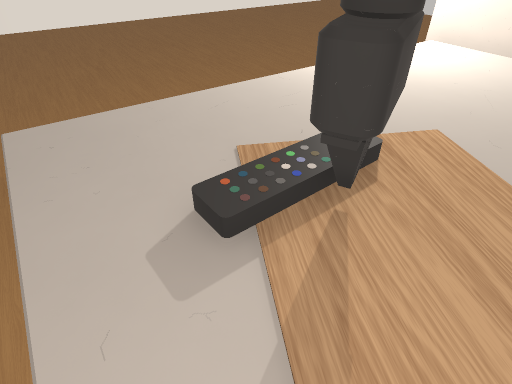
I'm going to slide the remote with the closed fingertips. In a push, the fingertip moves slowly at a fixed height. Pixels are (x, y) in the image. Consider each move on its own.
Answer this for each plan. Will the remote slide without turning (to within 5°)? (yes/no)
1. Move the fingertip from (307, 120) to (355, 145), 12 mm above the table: no
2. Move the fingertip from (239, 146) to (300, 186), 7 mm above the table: no
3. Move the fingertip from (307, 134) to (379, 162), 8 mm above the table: no
